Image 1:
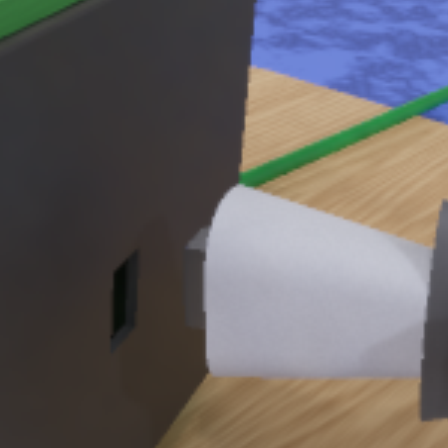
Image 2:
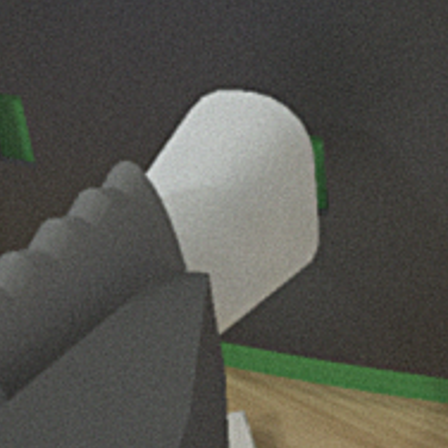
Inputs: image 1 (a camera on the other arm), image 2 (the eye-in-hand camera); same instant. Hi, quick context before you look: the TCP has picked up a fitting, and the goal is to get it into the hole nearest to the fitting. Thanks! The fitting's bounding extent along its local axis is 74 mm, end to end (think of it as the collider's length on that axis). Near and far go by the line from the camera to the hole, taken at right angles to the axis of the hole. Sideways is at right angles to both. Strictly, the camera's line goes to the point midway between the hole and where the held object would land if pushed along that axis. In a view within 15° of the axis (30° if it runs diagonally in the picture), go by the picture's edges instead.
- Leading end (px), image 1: [193, 276]
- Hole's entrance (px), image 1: [125, 300]
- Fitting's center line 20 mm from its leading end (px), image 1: [310, 295]
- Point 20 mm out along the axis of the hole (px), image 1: [235, 328]
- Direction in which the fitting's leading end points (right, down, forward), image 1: [-0.94, -0.16, 0.31]
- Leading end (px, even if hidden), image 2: [267, 169]
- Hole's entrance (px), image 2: [297, 174]
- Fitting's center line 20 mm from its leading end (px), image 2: [213, 227]
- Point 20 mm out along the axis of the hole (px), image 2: [254, 236]
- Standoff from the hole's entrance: 12.0 mm
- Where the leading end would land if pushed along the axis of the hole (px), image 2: [293, 135]
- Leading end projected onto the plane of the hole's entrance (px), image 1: [126, 259]
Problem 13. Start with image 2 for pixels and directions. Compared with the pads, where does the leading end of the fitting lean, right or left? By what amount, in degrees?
8° right
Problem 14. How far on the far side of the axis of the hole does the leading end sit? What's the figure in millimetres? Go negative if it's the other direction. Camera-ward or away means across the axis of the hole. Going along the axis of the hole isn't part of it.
-6.4
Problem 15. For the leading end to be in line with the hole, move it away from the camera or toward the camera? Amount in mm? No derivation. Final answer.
6.4 mm away
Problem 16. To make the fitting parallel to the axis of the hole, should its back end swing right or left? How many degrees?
3° right
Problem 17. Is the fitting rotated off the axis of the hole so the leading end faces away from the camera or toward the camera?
Away
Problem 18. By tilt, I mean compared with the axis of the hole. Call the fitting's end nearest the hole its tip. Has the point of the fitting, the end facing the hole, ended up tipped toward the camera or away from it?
Away from it
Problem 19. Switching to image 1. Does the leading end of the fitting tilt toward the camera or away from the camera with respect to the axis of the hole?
Away
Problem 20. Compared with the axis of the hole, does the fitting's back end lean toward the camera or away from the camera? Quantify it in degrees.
3° toward
